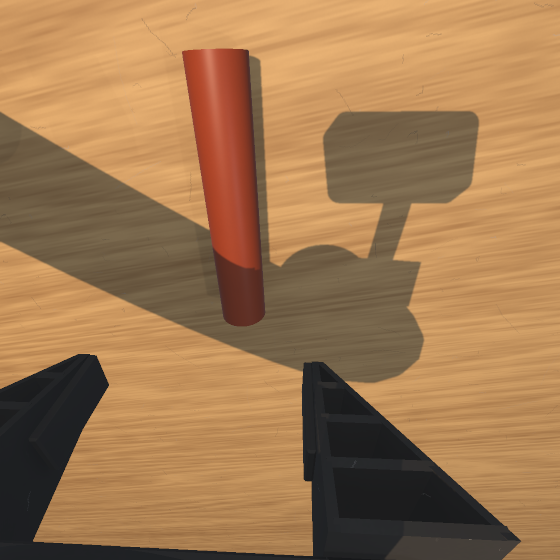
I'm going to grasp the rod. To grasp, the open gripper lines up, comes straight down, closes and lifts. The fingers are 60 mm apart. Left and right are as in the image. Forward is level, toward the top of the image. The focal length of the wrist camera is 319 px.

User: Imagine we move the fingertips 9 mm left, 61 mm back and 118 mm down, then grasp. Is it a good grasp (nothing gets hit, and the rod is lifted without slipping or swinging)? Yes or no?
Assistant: Yes
